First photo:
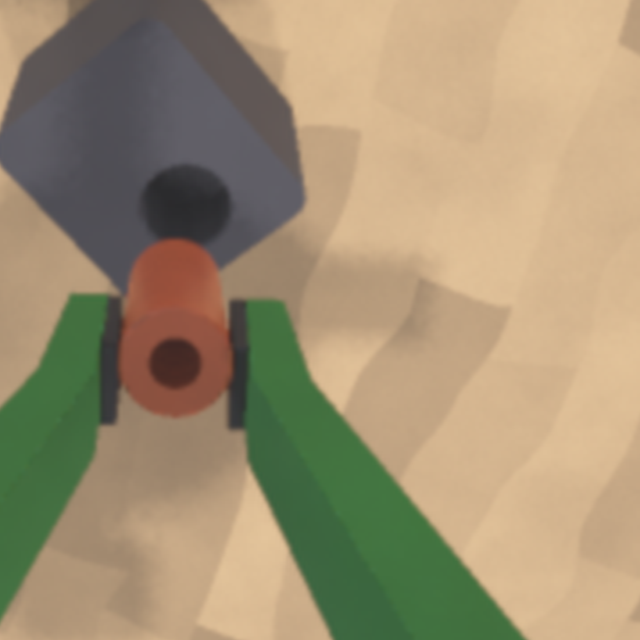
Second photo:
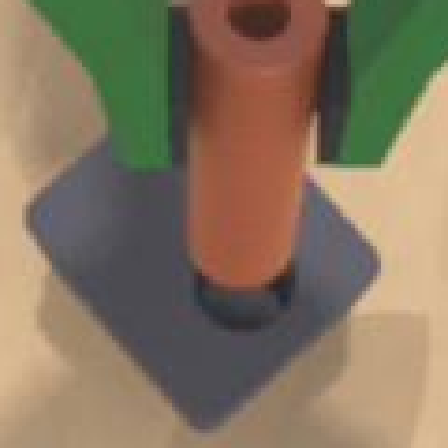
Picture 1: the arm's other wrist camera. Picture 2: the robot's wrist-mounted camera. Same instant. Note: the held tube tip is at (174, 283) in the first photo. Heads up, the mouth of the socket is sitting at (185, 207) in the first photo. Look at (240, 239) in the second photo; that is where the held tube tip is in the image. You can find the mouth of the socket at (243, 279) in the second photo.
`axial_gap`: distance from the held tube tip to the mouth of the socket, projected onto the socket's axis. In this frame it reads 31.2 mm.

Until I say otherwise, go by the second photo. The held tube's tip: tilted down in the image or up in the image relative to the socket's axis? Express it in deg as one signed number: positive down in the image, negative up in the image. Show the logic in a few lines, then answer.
Tip at (240, 239)
50 mm back along its center line: (258, 25)
If it were straight, that would be at (254, 153)
The difference has a component of 134.2 px up in the image
At about 9.29 px/mm, that's 134.2 / 9.29 = 14.4 mm
Its tail end leans asin(14.4 / 50) = 17° that way, so its tip points down in the image
Answer: 17
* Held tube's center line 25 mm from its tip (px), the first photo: (174, 316)
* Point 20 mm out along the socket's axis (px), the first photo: (184, 257)
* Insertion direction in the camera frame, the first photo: [0.04, -0.51, 0.86]
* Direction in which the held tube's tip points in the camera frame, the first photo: [0.02, -0.24, 0.97]
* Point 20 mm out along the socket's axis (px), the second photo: (248, 258)
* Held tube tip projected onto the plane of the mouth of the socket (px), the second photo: (234, 274)
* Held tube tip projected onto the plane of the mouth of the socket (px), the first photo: (177, 203)
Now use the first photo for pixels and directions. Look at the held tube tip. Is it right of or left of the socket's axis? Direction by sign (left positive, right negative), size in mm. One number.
1.4
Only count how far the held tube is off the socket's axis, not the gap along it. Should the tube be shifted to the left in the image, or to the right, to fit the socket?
It should be shifted to the right.
